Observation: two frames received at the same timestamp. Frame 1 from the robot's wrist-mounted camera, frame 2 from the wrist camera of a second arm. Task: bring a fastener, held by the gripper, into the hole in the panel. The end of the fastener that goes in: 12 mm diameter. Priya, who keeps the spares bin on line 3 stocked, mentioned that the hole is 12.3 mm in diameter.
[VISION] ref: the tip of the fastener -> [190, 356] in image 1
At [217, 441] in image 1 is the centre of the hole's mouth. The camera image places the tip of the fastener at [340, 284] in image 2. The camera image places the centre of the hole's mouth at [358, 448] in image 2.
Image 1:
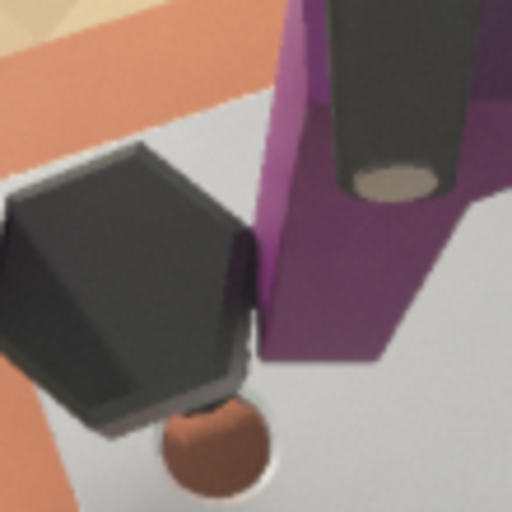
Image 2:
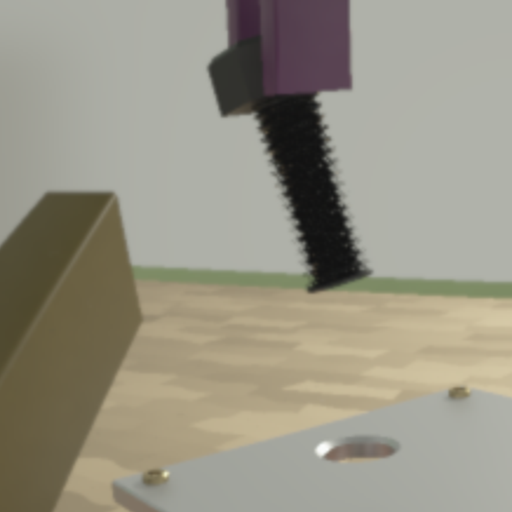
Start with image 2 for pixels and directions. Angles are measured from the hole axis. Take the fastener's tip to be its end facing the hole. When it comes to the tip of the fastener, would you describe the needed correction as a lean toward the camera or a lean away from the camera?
Away
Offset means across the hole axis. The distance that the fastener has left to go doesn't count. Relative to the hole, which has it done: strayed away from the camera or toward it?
away
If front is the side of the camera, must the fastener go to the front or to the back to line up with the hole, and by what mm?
To the front, 3.6 mm.
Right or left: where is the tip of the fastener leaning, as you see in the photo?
right
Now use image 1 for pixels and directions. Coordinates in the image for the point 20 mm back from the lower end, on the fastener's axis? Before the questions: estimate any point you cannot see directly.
[158, 325]
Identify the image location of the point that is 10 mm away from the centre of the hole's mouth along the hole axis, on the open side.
[221, 413]
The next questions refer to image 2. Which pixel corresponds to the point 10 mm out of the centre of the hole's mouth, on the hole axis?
[353, 390]
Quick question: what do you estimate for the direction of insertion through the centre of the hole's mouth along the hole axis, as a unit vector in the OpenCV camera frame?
[0.04, 0.99, 0.12]
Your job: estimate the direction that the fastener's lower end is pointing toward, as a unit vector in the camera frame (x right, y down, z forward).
[0.29, 0.95, 0.04]
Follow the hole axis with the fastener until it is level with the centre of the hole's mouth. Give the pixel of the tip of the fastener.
[352, 442]
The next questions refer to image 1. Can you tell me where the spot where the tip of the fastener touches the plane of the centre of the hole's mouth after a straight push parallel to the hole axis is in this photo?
[182, 440]
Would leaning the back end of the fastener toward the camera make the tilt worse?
Yes
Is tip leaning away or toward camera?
away
